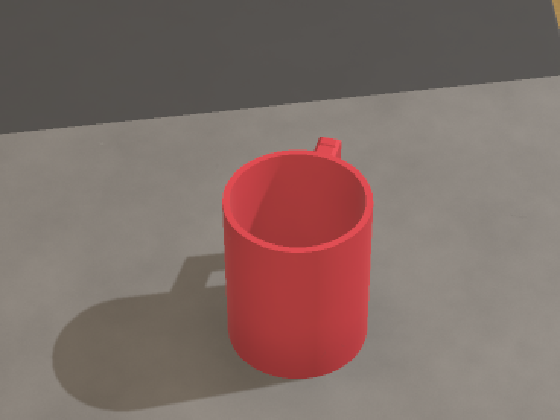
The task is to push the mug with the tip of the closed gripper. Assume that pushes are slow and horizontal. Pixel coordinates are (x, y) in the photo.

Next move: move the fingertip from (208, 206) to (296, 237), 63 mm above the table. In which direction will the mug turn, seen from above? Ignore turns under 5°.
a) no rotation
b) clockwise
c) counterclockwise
c
